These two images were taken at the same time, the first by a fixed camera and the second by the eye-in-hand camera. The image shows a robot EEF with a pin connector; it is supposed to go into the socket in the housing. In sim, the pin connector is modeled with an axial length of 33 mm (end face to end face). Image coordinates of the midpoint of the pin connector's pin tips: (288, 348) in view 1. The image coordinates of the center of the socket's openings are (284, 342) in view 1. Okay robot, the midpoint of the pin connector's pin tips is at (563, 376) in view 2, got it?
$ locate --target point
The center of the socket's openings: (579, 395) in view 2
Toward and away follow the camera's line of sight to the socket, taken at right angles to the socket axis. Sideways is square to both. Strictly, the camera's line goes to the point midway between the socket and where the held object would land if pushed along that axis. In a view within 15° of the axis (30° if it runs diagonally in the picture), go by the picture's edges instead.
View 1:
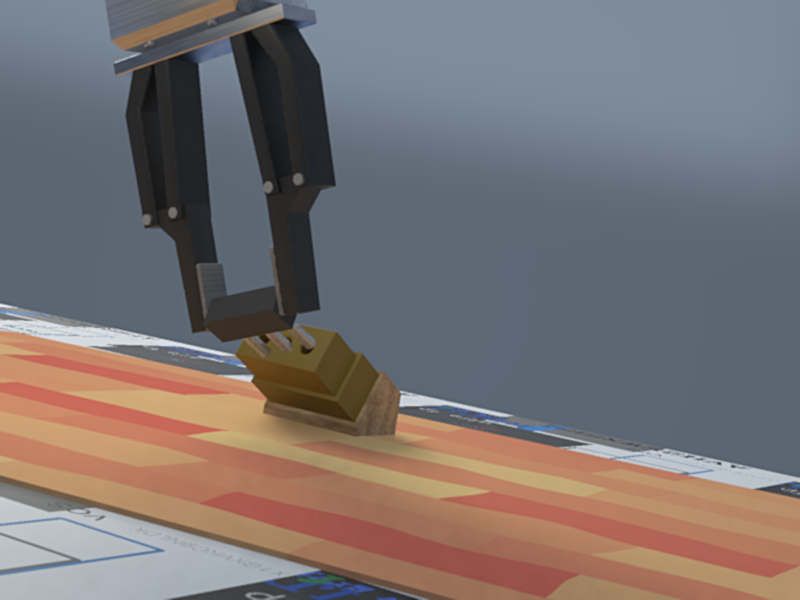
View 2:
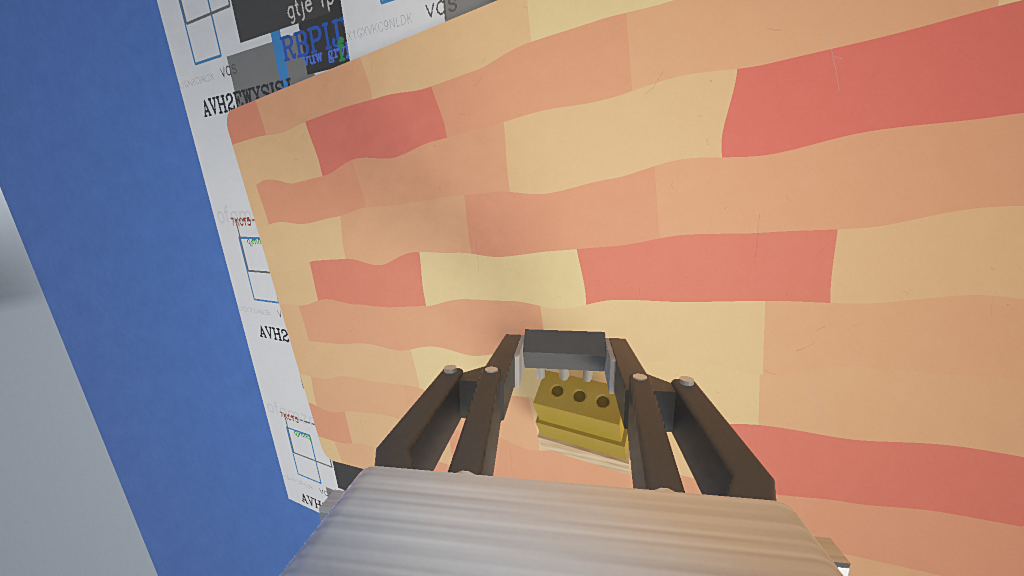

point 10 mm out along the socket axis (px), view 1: (273, 329)
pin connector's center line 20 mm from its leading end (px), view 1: (259, 321)
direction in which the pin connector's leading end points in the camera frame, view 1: [0.54, 0.57, 0.62]
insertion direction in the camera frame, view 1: [0.41, 0.56, 0.72]
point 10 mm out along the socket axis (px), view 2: (576, 385)
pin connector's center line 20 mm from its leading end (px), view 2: (564, 356)
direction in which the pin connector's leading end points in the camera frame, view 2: [0.09, 0.65, 0.75]
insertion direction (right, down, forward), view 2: [0.24, 0.67, 0.70]
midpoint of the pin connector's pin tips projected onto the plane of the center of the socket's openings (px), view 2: (565, 382)
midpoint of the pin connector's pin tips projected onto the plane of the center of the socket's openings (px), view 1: (295, 356)
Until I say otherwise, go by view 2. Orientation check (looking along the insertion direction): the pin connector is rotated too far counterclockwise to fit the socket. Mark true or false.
True
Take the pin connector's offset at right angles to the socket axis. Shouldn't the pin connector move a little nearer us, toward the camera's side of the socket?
Yes
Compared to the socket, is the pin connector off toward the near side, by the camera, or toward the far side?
Toward the far side, 9 mm.
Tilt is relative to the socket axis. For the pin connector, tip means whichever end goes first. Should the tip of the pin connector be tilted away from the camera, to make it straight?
No
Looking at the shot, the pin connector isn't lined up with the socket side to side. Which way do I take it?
Right
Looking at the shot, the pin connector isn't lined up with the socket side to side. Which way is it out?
Left
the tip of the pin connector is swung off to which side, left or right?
left
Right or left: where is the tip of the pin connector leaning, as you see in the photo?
left
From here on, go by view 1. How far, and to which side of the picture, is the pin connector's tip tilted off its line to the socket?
5° to the right
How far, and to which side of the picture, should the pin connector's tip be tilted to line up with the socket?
5° to the left
